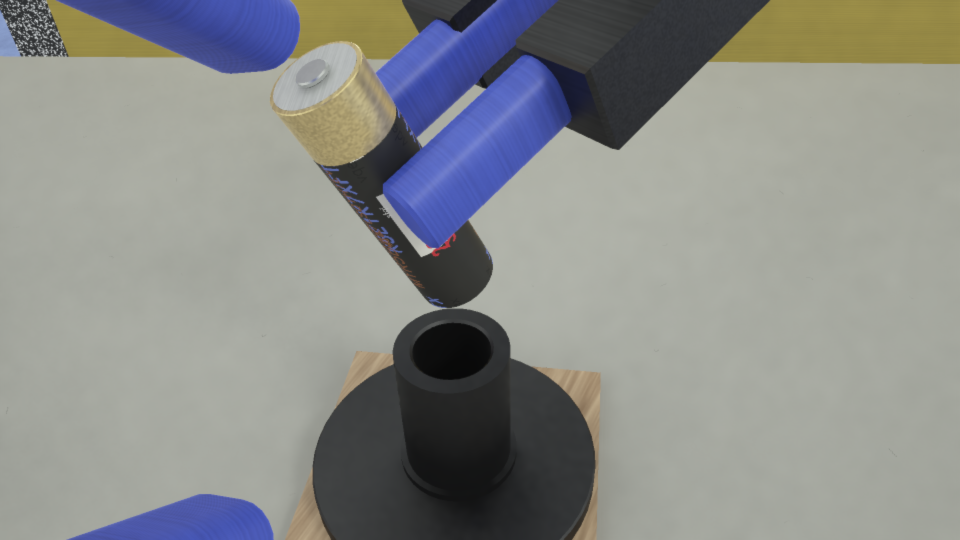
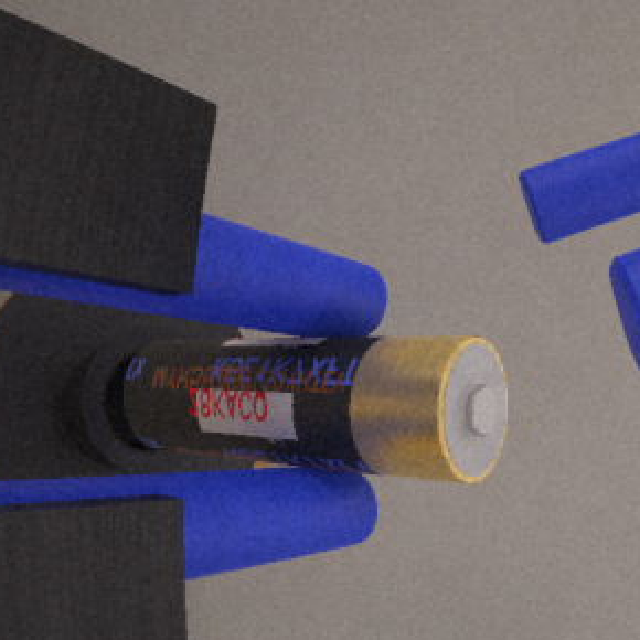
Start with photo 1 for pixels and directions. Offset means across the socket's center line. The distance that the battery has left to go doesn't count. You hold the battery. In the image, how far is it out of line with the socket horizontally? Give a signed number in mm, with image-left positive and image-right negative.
-2.8 mm
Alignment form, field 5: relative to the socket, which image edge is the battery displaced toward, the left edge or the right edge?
Right edge
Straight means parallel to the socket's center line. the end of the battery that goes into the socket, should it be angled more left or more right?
left
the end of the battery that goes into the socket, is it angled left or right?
right
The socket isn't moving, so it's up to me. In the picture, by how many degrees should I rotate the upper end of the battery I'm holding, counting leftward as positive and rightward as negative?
-22°
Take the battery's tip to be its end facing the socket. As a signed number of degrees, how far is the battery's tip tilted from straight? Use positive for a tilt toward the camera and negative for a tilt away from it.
-11°
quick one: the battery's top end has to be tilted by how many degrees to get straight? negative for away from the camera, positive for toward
-11°
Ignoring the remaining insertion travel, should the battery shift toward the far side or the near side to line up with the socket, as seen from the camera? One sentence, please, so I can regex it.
It should shift toward the near side.
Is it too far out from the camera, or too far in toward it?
Too far out from the camera, 1.9 mm.
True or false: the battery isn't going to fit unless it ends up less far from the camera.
True
